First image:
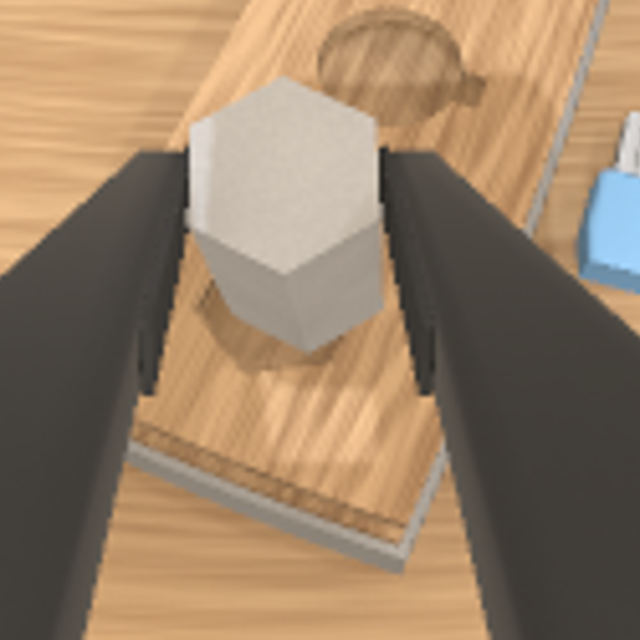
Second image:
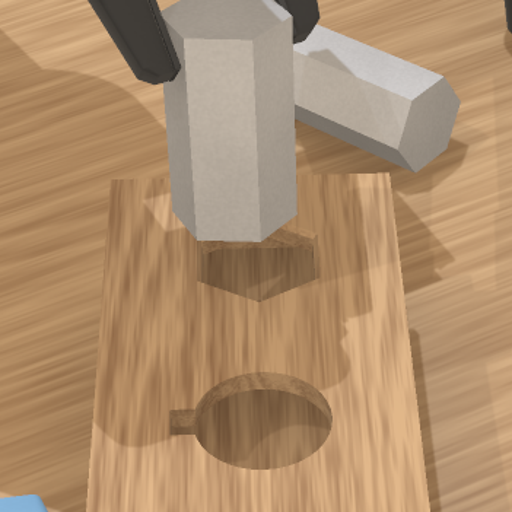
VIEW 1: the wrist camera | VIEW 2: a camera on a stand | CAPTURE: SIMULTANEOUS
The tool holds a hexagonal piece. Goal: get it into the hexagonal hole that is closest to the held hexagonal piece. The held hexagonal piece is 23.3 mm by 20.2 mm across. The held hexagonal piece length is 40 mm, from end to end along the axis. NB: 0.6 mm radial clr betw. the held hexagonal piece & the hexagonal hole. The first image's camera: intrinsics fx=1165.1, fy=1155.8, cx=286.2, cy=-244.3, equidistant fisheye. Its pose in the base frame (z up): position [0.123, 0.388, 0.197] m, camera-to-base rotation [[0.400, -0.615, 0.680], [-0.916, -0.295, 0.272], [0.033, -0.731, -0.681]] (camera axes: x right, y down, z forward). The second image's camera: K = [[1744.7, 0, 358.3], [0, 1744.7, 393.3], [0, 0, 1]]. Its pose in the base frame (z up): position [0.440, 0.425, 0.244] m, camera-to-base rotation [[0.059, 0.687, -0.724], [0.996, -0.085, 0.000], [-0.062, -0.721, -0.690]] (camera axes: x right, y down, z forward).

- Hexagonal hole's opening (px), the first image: [280, 296]
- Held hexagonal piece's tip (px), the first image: [306, 273]
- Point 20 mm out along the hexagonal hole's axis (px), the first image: [274, 240]
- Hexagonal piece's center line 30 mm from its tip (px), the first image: [289, 201]
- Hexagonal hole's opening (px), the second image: [258, 256]
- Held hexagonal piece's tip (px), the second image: [234, 212]
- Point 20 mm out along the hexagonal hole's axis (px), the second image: [255, 171]
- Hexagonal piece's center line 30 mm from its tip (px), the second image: [227, 64]
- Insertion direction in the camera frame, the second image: [-0.01, 0.73, 0.69]
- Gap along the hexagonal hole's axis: 11.1 mm
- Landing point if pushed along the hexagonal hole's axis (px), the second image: [236, 259]
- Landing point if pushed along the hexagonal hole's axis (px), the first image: [308, 302]

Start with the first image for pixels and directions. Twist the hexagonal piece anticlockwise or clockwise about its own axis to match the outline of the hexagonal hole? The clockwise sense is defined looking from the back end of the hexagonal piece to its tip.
Clockwise

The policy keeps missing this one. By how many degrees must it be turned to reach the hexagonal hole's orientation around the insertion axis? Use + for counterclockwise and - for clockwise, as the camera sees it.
-24°

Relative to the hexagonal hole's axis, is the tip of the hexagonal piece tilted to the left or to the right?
Right

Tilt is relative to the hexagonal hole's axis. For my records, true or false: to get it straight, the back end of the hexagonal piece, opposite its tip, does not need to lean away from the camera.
False

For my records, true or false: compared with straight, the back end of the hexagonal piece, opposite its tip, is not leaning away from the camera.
True

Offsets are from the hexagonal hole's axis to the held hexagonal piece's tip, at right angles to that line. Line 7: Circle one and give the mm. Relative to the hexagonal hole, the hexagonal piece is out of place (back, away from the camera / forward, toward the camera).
Forward, toward the camera, 1.4 mm

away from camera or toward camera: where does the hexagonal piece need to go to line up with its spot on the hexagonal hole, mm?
away from camera, 1.4 mm
